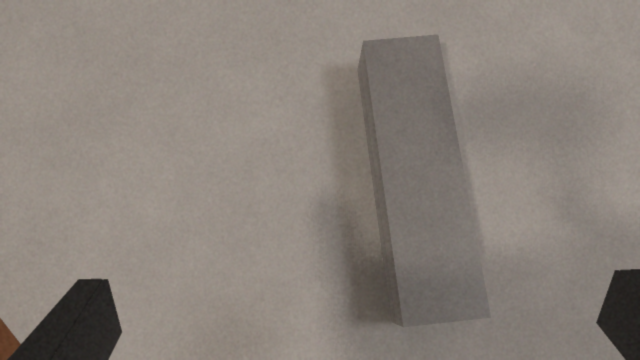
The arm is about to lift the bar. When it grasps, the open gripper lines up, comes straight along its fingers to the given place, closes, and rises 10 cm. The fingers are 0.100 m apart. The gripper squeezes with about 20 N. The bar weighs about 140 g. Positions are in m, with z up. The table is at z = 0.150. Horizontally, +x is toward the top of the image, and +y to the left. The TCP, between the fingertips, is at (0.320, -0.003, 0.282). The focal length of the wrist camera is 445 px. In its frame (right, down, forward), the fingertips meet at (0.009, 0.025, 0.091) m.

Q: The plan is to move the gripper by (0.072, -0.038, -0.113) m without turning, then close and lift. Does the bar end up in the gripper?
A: Yes.

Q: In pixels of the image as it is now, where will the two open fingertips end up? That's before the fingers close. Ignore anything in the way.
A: (310, 144) and (514, 142)

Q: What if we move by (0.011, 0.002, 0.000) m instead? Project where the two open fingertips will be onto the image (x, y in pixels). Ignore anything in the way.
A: (111, 250) and (586, 242)
